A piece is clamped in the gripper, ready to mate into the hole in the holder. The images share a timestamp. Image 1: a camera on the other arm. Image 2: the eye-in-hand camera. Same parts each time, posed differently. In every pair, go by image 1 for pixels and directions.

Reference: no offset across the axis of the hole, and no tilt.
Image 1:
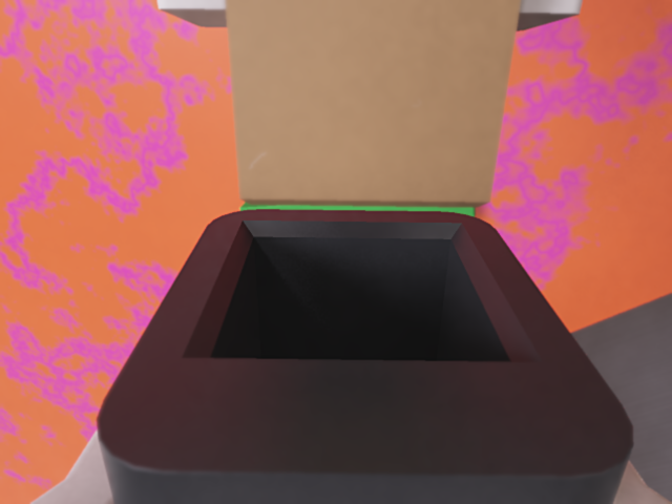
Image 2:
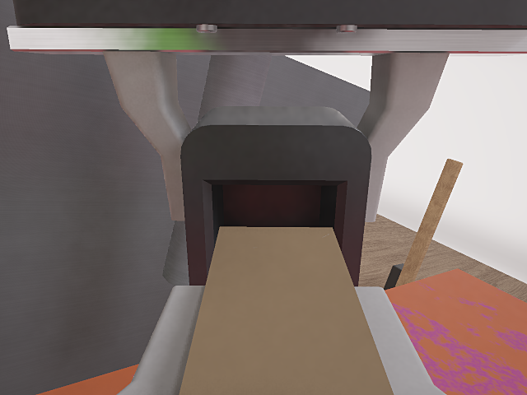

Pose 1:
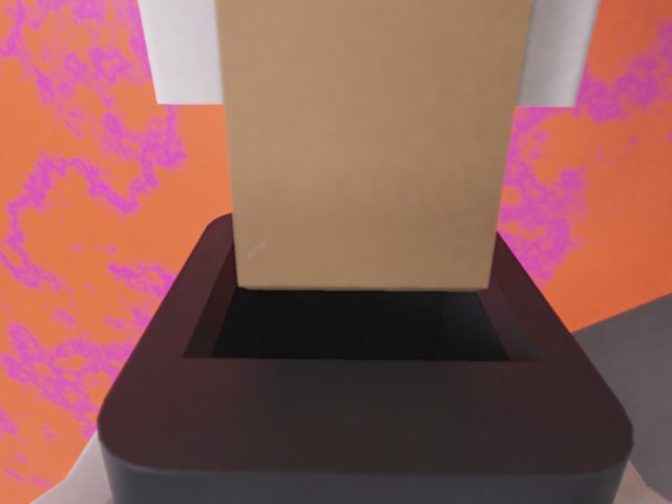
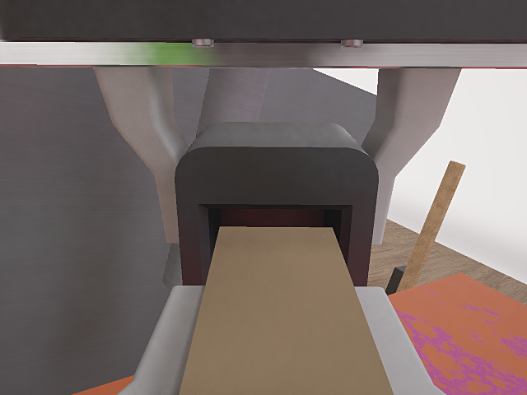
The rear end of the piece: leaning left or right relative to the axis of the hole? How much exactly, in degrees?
0°
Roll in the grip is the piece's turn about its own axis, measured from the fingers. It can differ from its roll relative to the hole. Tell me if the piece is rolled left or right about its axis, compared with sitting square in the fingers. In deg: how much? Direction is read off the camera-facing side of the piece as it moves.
0°
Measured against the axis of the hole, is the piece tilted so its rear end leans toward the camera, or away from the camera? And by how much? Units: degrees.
0°

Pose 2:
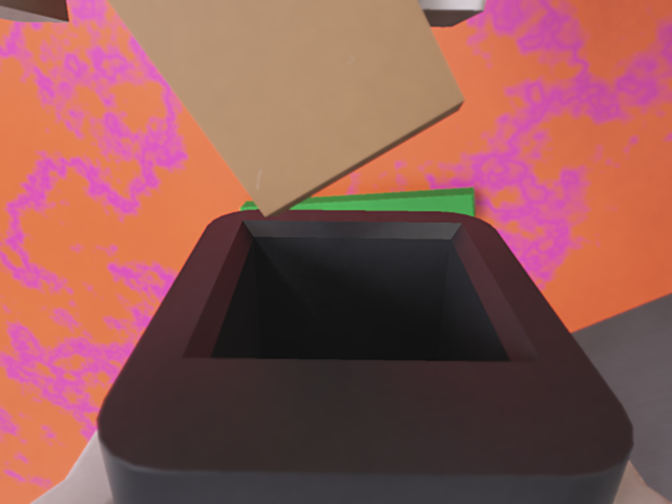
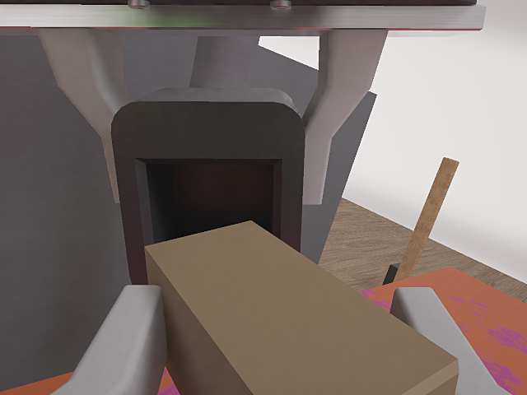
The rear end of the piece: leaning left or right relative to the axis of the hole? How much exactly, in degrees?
left, 32°
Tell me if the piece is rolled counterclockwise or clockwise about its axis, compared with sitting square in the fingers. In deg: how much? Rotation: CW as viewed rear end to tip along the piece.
0°
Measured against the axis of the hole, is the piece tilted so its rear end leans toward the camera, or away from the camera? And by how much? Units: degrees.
toward, 3°

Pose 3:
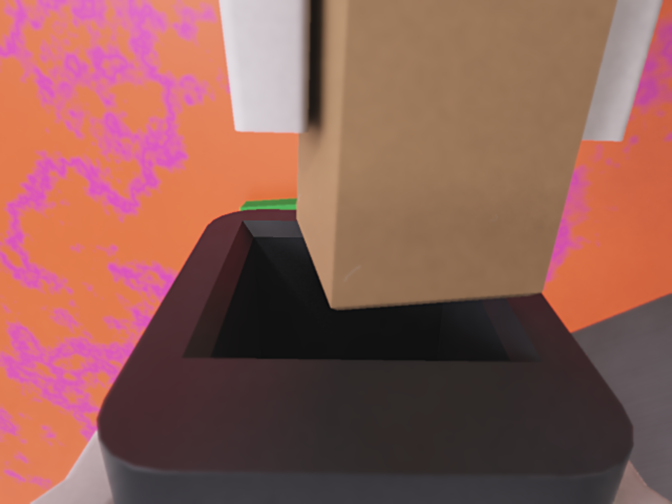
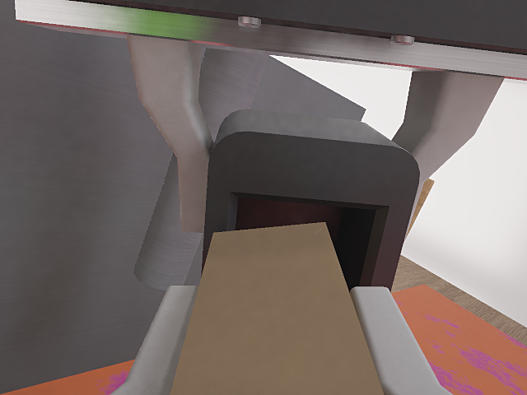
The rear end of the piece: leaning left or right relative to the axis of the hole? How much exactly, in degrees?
right, 2°
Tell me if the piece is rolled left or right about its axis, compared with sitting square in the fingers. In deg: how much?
right, 6°
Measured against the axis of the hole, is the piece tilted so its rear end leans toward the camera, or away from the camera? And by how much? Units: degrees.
0°

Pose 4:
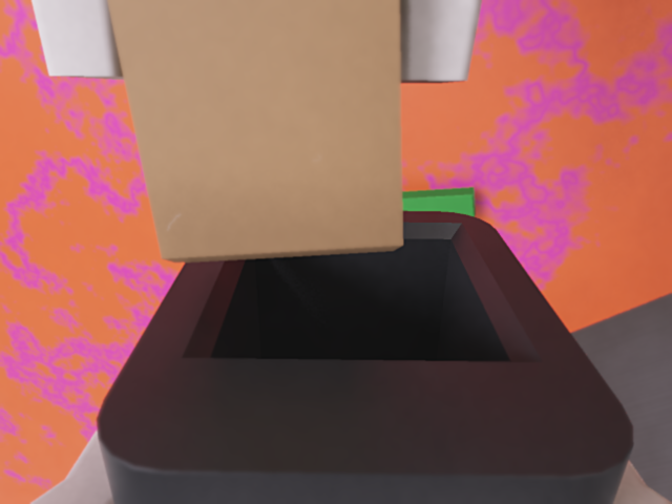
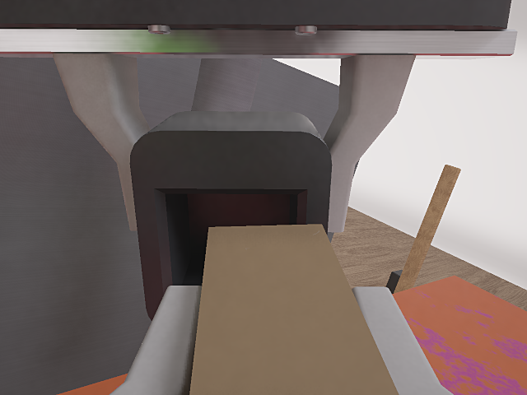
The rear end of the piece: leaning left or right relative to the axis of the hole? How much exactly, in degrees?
left, 4°
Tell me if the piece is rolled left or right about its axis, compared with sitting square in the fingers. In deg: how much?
0°
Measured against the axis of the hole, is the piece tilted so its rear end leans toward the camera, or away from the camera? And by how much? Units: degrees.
away, 3°

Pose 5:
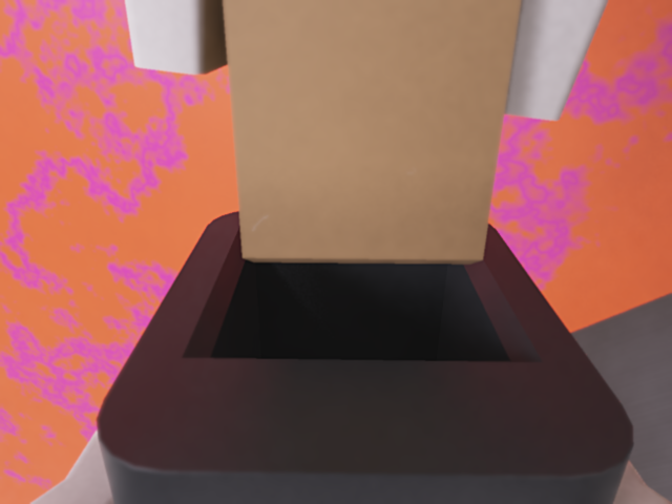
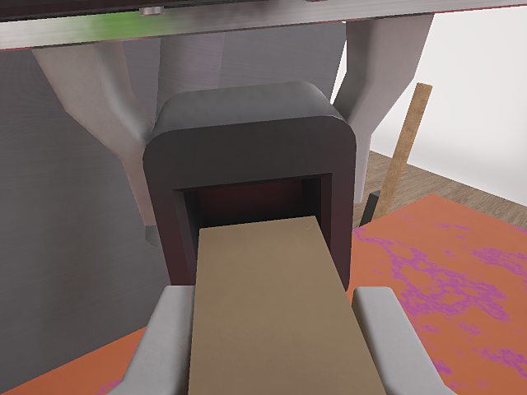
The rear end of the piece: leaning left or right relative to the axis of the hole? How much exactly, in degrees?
0°
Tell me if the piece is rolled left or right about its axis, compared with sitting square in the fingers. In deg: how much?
right, 4°
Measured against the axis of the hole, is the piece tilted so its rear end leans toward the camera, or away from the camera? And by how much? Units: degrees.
0°
